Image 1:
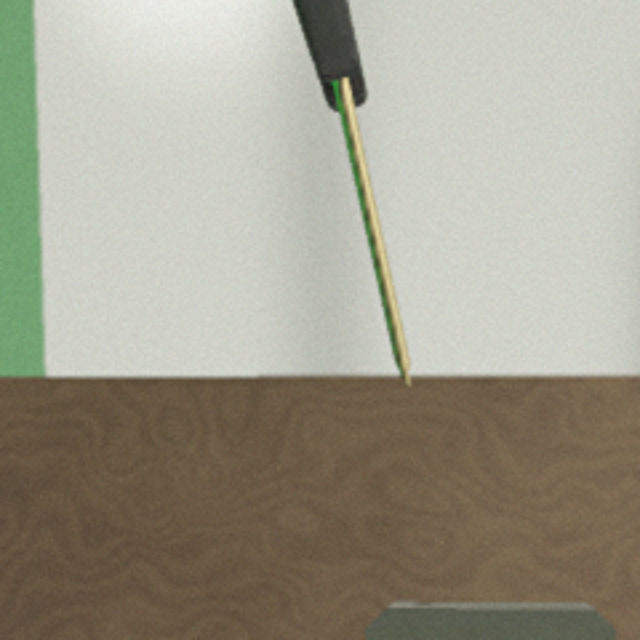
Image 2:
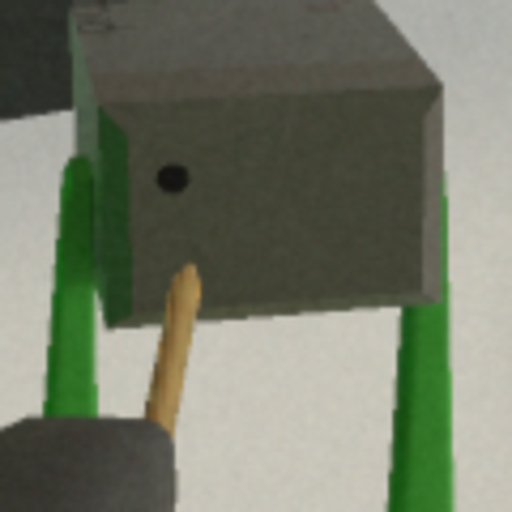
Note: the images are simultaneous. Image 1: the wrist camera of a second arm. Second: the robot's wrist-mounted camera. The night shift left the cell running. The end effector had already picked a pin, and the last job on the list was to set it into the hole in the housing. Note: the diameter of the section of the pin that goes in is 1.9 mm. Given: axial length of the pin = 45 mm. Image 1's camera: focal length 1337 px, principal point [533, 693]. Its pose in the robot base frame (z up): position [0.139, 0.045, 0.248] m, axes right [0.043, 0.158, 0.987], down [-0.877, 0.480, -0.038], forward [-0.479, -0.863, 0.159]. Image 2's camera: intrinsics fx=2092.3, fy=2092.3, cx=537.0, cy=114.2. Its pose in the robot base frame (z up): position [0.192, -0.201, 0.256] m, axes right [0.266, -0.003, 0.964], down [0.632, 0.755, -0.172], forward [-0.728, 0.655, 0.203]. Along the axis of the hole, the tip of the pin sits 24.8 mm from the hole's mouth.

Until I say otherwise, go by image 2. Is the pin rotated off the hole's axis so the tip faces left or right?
right
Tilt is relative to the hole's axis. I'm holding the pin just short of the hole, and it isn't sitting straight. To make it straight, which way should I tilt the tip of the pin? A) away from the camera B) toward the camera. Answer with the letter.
A
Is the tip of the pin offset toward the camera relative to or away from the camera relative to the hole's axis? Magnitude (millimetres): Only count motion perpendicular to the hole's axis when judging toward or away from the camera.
toward, 3 mm
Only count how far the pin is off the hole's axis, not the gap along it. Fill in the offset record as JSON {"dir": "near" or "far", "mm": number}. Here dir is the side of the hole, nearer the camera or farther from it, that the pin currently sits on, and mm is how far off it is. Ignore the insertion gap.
{"dir": "near", "mm": 3}
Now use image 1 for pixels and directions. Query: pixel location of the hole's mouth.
[421, 603]
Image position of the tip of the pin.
[407, 386]
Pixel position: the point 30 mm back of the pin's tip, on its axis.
[347, 111]
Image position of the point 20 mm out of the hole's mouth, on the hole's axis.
[421, 426]
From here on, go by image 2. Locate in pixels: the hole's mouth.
[173, 179]
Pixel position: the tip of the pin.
[190, 264]
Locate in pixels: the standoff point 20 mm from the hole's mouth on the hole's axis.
[207, 277]
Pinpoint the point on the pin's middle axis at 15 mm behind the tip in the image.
[166, 387]
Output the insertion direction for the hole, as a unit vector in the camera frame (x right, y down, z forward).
[-0.27, -0.30, 0.91]
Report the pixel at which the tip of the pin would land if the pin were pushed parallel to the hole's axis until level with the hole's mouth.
[149, 143]
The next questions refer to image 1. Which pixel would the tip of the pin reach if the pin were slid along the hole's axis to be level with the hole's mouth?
[408, 602]
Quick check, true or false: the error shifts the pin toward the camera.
False
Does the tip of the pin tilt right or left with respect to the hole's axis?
right
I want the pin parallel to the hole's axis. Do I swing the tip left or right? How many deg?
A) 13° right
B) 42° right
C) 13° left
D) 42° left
C
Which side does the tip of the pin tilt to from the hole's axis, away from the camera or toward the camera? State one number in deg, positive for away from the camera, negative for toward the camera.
5
